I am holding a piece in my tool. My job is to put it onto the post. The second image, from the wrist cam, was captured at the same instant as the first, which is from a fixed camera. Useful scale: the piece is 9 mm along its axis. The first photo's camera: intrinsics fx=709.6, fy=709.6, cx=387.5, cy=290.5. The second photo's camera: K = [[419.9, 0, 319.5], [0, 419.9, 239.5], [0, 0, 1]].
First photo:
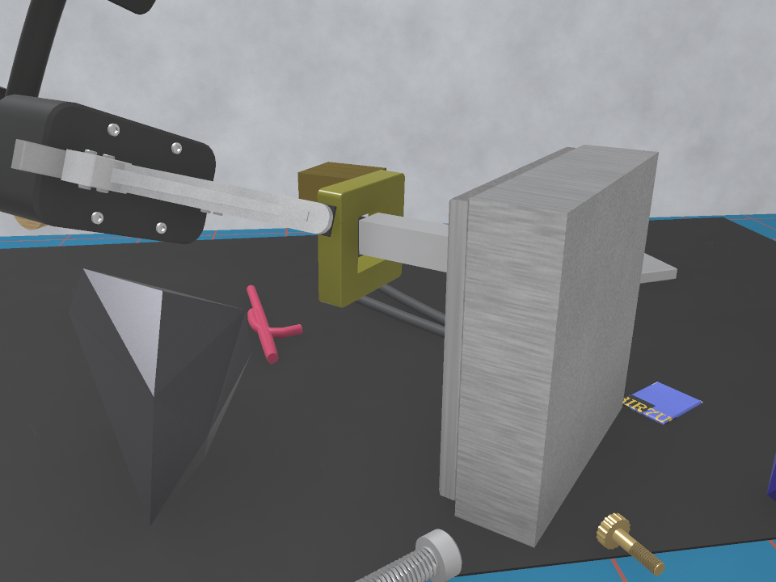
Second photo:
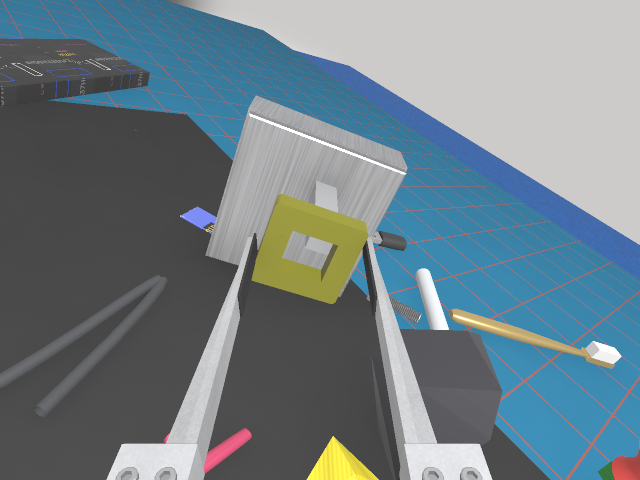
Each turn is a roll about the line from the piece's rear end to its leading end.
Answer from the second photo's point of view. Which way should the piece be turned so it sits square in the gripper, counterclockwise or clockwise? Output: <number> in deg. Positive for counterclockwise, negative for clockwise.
20.7
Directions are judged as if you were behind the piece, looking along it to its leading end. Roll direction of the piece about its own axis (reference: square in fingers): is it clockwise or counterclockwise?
clockwise
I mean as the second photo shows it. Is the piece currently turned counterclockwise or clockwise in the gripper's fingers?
clockwise
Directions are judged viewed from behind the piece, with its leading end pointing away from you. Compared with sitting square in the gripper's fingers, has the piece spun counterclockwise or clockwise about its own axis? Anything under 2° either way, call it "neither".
clockwise
